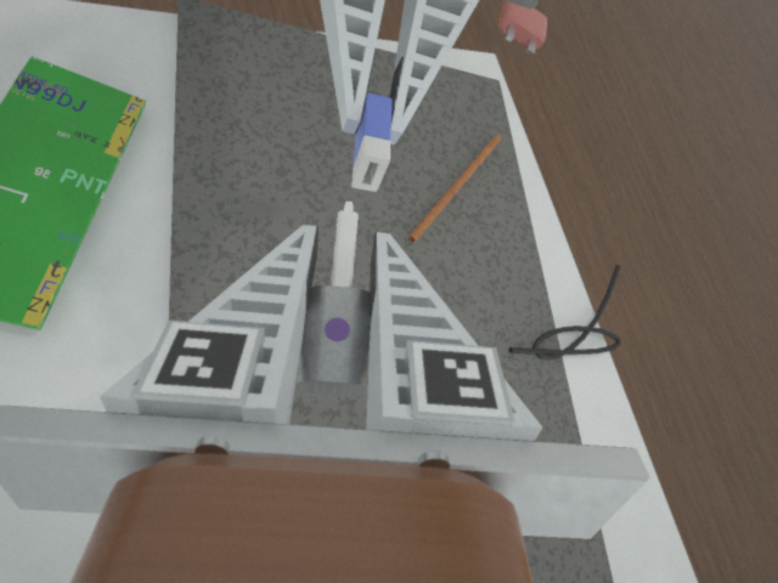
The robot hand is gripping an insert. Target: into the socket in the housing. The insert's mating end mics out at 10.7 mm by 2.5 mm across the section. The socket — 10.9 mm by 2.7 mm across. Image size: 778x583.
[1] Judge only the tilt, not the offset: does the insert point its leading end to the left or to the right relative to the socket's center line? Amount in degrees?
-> Right, 0.8°

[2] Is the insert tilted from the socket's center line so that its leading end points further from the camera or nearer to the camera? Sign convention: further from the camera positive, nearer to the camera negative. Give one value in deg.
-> -0.6

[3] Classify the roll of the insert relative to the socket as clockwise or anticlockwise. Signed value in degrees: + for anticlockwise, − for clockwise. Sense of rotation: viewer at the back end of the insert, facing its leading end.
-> 8.1

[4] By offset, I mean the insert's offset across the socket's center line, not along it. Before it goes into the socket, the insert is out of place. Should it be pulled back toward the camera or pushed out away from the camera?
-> Pulled back

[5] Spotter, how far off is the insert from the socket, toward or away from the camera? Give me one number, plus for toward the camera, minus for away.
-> -4.6 mm

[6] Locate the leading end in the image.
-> [348, 208]

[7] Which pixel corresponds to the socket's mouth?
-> [370, 174]

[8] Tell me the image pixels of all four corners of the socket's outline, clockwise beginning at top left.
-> [369, 162], [378, 164], [370, 185], [361, 184]

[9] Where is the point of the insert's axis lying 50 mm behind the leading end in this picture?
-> [333, 375]

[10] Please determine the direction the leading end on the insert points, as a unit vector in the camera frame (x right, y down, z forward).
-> [0.05, -0.91, 0.40]

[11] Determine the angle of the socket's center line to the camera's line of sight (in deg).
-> 53.1°

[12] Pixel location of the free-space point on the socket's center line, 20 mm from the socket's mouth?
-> [366, 232]

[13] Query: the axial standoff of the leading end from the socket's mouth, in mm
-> 9.6 mm

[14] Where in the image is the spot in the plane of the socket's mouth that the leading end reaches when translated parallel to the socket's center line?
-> [350, 182]

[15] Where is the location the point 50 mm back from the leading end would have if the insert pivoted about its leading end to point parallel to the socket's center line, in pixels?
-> [335, 375]
